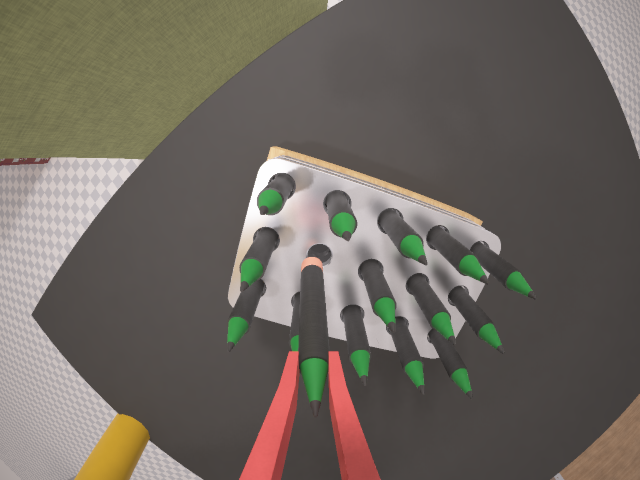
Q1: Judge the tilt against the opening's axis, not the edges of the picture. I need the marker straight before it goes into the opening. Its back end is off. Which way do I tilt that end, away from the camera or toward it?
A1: Toward the camera.

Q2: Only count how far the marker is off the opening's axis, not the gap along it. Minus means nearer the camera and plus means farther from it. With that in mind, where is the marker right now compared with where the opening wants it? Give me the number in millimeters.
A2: +2.9 mm

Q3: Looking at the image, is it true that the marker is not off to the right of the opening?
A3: Yes

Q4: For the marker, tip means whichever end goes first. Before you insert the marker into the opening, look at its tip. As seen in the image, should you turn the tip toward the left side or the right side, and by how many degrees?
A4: The right side, 2 degrees
